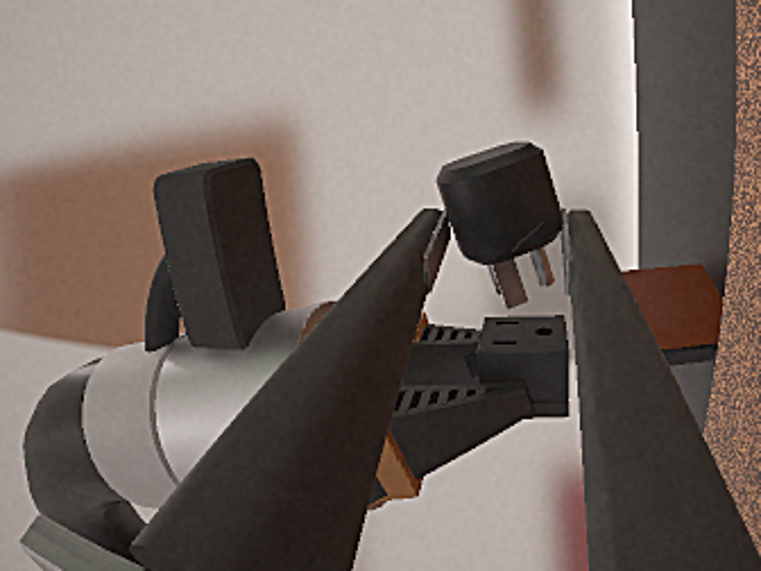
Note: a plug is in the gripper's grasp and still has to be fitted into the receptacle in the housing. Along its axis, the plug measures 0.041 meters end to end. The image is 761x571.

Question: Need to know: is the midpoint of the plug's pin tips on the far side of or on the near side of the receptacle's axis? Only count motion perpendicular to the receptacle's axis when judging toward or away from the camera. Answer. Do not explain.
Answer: Far side
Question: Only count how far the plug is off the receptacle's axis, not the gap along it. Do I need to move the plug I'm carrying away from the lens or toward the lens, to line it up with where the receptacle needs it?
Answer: I need to move it toward the lens.
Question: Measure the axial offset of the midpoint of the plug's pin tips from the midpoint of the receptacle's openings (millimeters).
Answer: 11.4
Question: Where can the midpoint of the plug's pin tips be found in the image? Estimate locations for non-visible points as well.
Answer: (528, 291)
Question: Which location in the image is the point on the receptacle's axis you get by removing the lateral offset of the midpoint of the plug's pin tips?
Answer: (522, 296)
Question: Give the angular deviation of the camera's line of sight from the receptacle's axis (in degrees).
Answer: 63
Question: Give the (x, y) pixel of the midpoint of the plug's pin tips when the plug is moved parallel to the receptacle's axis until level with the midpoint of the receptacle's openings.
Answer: (529, 327)
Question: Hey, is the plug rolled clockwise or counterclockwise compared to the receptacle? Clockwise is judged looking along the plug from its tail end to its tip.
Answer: Counterclockwise
